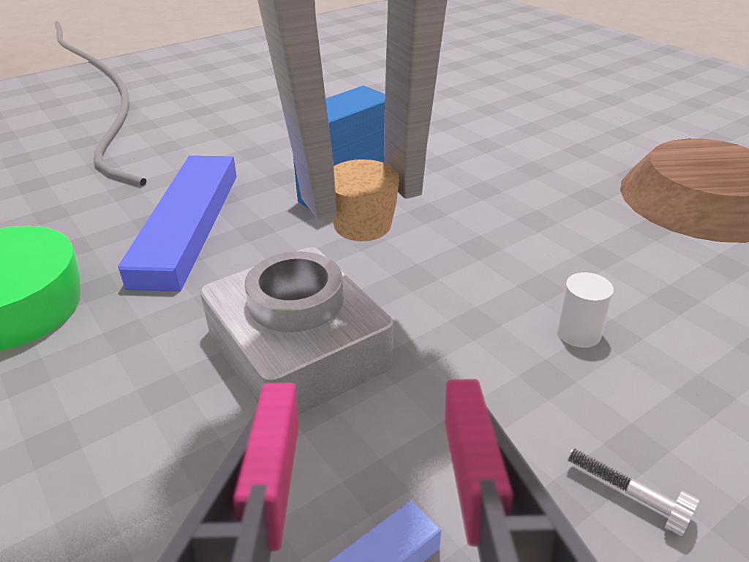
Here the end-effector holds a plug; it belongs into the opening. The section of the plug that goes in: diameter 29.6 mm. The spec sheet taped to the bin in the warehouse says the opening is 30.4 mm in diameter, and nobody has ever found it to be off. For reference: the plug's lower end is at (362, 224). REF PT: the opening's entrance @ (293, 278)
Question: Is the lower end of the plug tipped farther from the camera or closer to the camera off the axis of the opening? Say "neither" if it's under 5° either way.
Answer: neither
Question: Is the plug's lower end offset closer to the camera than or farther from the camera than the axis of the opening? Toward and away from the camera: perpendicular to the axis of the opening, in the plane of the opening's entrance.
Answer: farther
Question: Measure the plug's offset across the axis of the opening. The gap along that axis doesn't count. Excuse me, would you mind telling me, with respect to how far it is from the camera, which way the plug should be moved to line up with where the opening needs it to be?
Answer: Nearer the camera
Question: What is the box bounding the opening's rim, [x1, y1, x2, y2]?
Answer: [258, 258, 327, 300]
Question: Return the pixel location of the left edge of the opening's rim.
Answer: (258, 281)
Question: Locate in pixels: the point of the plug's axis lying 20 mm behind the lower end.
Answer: (361, 185)
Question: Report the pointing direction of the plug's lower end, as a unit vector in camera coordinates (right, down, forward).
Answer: [0.00, 0.78, 0.63]
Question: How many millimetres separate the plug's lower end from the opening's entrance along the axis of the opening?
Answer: 17 mm
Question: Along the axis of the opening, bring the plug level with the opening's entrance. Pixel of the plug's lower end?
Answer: (363, 255)
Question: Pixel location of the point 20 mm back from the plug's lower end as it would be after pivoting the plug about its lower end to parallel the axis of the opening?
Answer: (361, 184)
